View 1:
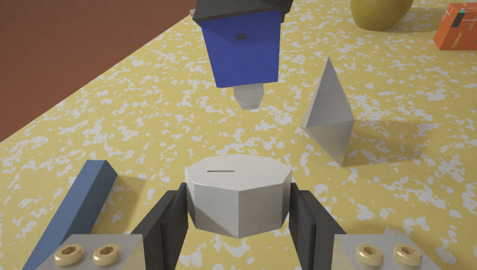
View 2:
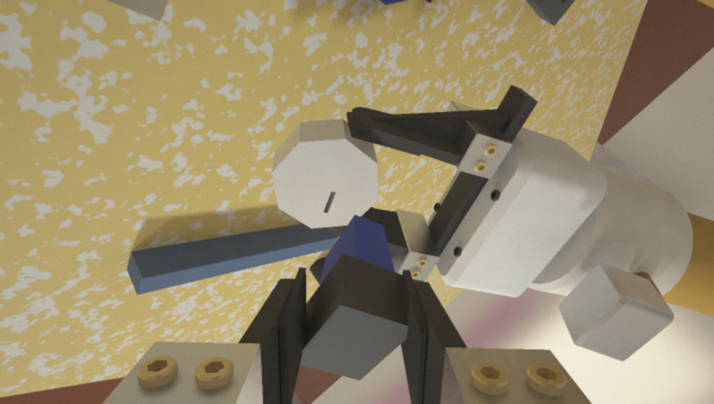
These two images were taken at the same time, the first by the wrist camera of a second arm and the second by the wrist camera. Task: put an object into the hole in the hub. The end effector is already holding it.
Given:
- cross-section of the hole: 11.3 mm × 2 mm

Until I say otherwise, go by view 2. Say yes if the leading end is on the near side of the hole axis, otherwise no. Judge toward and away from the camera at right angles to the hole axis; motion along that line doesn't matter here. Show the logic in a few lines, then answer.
View 2: leading end at [354, 222], hole at [329, 202]
View 1: leading end at [250, 109], hole at [221, 171]
Let g be the gap along the axis, d the offset away from view 2's camera, and s the offset to the right in view 2
s ≈ 8.8 mm
In view 2 it looks 7.4 mm out along the axis: 0.58 g + 0.81 d - 0.04 s = 7.4
In view 1 it looks 22.5 mm out along the axis: 0.94 g - 0.11 d - 0.32 s = 22.5
Solving: g = 25.9 mm, d = -9.0 mm
Final answer: yes
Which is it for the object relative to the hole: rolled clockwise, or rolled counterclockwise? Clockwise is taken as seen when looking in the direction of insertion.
clockwise
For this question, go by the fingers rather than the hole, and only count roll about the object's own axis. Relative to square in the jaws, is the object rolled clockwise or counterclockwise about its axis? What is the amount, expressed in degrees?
26° clockwise
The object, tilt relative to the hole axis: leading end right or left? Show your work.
Leading end at [354, 222]
30 mm back along its center line: [352, 292]
If it were straight, that would be at [362, 286]
The difference has a component of 10.2 px left
At about 3.43 px/mm, that's 10.2 / 3.43 = 3.0 mm
Its tail end leans asin(3.0 / 30) = 6° that way, so its leading end points right
Final answer: right
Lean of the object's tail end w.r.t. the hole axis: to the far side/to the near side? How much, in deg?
4° to the far side
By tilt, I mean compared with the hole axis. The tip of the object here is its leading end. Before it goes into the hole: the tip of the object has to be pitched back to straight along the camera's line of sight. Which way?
Away from the lens
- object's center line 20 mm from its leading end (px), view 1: [245, 54]
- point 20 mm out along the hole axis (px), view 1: [220, 123]
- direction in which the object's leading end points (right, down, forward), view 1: [0.11, 0.98, 0.14]
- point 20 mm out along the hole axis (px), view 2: [330, 233]
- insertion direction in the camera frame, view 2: [-0.08, -0.58, 0.81]
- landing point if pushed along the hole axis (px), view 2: [349, 182]
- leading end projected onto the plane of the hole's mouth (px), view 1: [250, 175]
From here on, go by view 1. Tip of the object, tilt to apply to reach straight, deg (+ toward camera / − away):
-4°
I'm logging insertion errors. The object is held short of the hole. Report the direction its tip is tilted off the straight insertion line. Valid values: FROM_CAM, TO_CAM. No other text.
TO_CAM
